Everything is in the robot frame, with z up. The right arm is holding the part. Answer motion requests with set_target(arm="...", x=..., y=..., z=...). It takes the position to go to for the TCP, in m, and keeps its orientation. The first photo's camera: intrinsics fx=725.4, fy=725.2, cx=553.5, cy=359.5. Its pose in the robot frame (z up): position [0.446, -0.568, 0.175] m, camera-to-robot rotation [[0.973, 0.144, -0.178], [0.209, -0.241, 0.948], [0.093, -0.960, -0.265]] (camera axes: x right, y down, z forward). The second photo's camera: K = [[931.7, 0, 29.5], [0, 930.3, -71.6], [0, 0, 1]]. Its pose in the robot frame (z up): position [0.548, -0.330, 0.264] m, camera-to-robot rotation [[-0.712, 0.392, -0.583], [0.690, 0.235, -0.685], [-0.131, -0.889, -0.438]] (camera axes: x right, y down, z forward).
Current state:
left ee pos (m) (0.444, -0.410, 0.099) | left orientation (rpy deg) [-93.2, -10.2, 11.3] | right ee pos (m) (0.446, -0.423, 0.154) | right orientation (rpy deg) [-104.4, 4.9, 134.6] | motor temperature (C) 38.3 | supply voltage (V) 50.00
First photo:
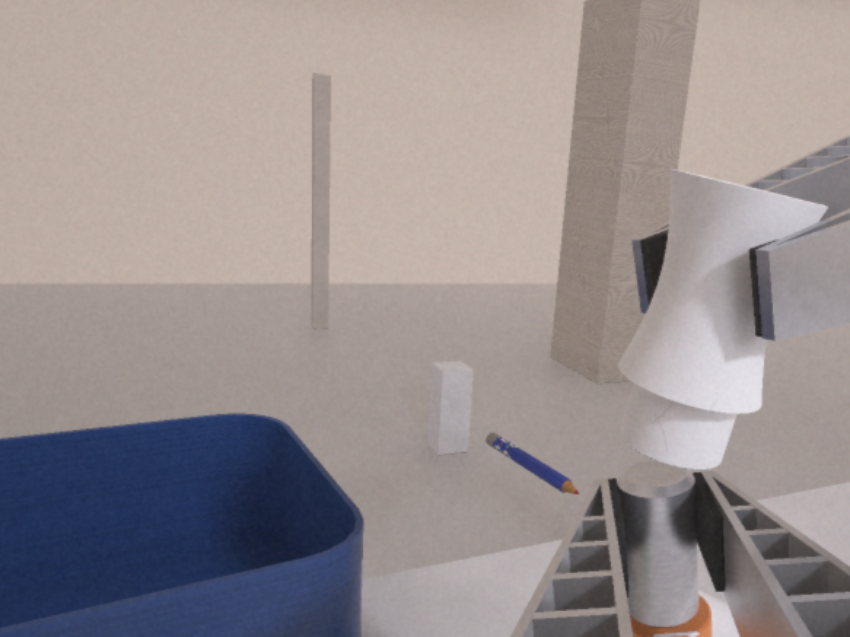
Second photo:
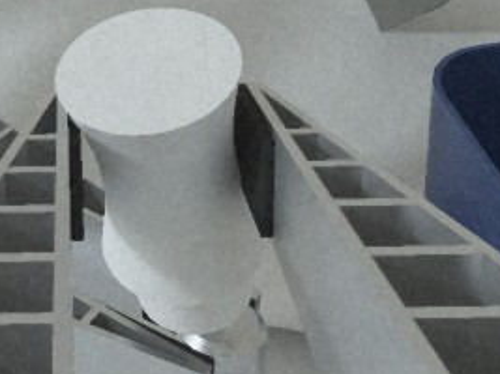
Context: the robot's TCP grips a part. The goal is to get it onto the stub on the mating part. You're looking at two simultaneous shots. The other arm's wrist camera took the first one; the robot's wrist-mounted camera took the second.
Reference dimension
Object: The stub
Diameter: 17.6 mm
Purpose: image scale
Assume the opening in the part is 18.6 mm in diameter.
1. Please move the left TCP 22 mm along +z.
set_target(arm="left", x=0.444, y=-0.410, z=0.121)

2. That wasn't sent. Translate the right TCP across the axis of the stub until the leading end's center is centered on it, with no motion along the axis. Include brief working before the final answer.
Now at (0.446, -0.423, 0.154)
Move by (-0.004, 0.004, 0.000)
x: 0.446 - 0.004 = 0.442
y: -0.423 + 0.004 = -0.419
z: 0.154 + 0.000 = 0.154
Answer: set_target(arm="right", x=0.442, y=-0.419, z=0.154)
